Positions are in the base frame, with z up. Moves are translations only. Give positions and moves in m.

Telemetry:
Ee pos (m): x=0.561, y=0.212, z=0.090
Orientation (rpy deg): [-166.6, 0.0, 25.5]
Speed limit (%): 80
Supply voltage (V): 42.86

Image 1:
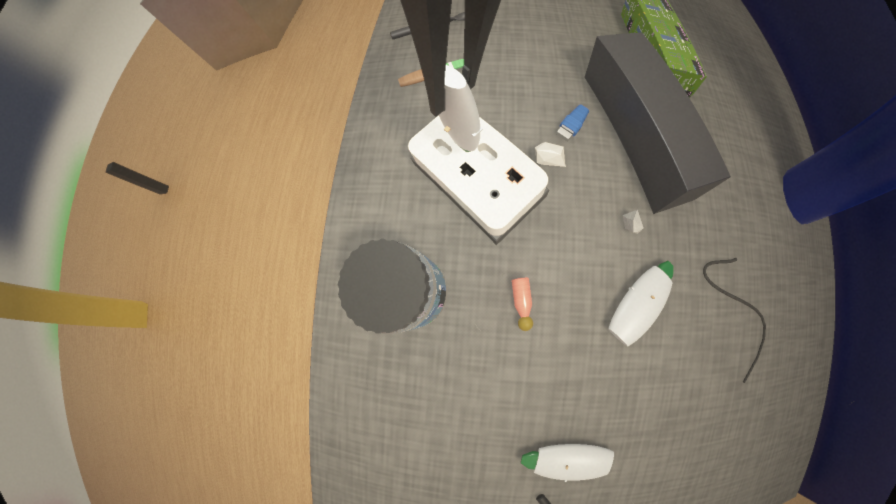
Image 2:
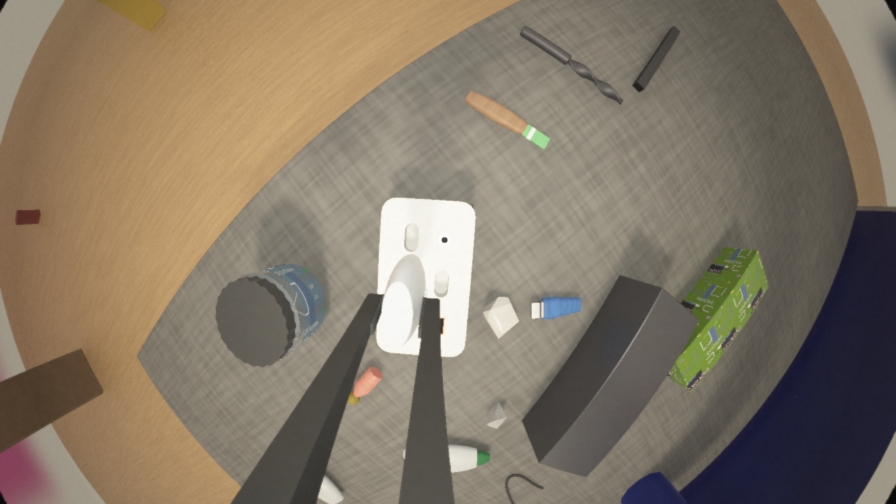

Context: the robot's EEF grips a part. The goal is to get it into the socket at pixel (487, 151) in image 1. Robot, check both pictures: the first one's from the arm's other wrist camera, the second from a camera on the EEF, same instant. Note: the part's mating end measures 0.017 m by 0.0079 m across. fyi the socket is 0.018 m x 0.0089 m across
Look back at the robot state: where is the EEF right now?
x=0.561, y=0.212, z=0.090

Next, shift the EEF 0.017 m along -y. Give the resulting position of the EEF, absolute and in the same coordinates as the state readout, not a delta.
x=0.561, y=0.195, z=0.090
